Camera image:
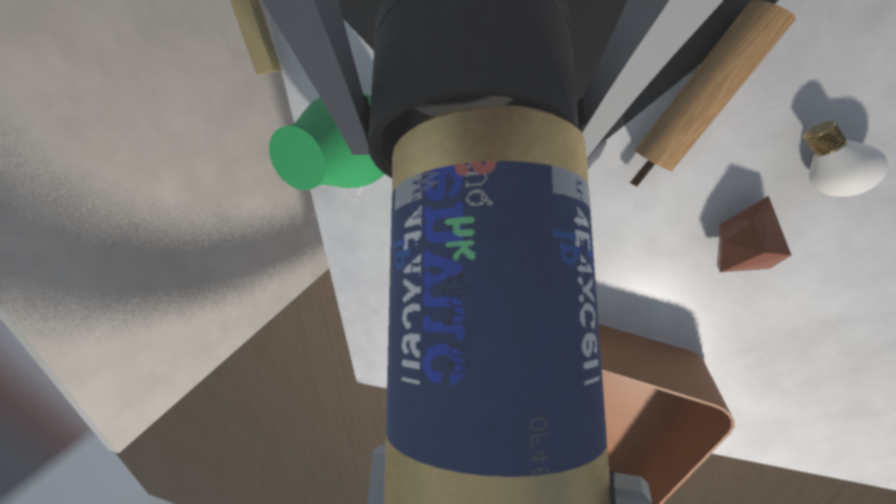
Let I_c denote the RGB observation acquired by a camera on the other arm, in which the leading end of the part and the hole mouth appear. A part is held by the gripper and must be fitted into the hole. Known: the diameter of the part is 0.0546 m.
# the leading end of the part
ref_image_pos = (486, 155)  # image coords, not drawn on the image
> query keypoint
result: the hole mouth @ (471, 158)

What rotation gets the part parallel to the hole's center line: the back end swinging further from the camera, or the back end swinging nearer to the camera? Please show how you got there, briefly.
If it were straight, the part would be seen about 62° from end-on
It's seen about 65° from end-on
Its back end leans 65 - 62 = 3° further from the camera, so its leading end points nearer to the camera
Final answer: nearer

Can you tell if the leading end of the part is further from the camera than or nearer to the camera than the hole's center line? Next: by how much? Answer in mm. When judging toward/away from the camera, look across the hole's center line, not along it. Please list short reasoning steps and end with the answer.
Leading end at (486, 155), hole at (471, 158)
Gap along the axis ≈ 3.6 mm
Pushed straight in, it lands at (486, 143)
Its miss has a component of 14.2 px nearer to the camera
Scale that way ≈ 1.58 px/mm
Offset = 14.2 / 1.58 = 9.0 mm
Final answer: nearer, 9.0 mm

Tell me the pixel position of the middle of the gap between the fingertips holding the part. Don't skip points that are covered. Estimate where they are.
(493, 459)

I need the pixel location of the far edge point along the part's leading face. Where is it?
(485, 185)

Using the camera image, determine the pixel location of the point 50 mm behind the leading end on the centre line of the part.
(490, 327)

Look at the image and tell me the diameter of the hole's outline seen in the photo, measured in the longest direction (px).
187 px

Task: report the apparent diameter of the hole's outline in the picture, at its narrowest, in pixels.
91 px

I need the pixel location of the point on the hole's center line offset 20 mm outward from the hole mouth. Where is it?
(472, 217)

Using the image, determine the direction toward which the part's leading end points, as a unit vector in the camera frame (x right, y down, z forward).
[0.00, -0.99, 0.16]

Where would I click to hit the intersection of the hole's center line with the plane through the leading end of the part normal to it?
(471, 169)

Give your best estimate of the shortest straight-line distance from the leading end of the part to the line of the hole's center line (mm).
10.1 mm
